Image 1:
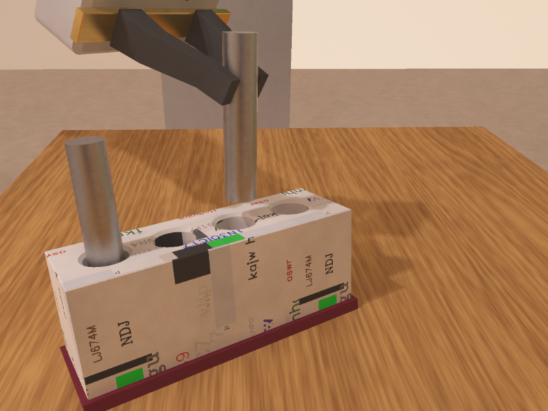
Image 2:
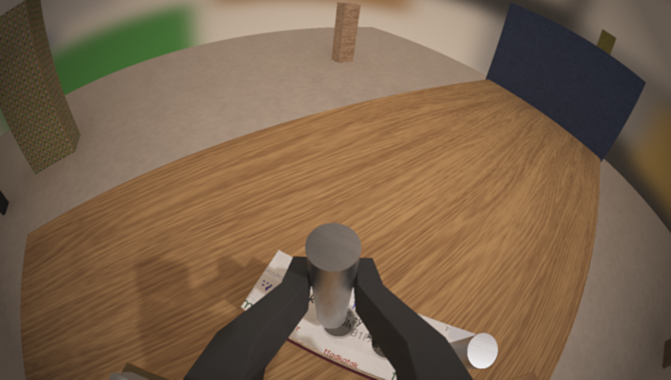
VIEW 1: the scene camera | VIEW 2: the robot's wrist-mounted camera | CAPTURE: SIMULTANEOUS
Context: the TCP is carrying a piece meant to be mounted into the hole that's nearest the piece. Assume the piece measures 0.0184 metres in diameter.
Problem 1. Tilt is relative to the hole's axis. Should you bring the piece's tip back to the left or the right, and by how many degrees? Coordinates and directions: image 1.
The right, 4°

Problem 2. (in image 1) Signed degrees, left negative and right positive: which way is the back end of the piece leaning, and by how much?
+4°

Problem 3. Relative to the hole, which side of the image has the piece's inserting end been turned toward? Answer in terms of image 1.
Left

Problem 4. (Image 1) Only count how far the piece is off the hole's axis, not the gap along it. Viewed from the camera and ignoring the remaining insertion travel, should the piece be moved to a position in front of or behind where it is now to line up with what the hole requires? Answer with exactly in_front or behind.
in_front

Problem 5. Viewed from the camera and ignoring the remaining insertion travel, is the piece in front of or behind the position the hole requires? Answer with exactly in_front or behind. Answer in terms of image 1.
behind

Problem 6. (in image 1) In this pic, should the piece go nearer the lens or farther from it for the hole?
Nearer

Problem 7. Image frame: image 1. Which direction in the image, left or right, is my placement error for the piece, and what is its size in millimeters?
Right, 4 mm

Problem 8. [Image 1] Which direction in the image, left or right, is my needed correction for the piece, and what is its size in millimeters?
Left, 4 mm

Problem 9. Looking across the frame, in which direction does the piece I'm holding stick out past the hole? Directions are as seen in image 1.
To the right.
